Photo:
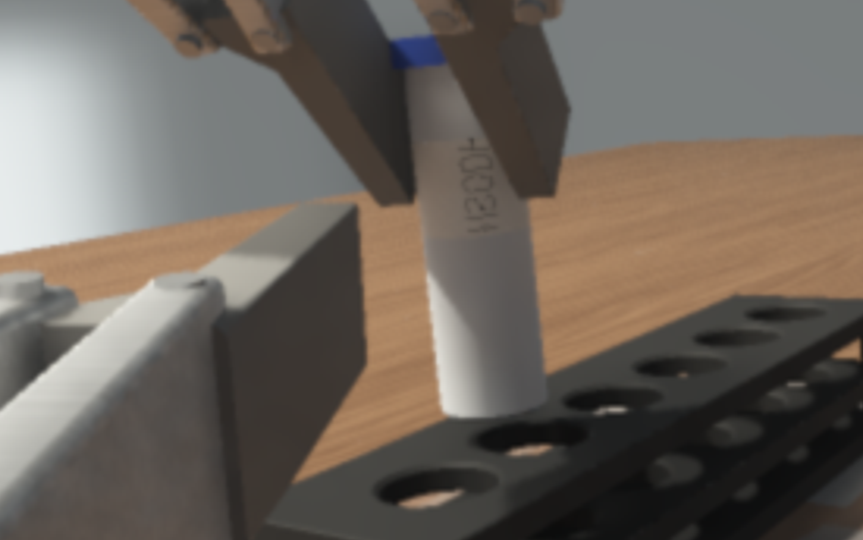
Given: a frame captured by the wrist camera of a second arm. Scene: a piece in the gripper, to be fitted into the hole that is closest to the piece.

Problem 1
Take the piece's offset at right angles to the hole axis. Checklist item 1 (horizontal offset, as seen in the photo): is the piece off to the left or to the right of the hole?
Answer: Left
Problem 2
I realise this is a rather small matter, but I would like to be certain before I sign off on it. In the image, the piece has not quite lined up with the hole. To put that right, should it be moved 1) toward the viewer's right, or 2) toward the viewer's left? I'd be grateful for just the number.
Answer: 1
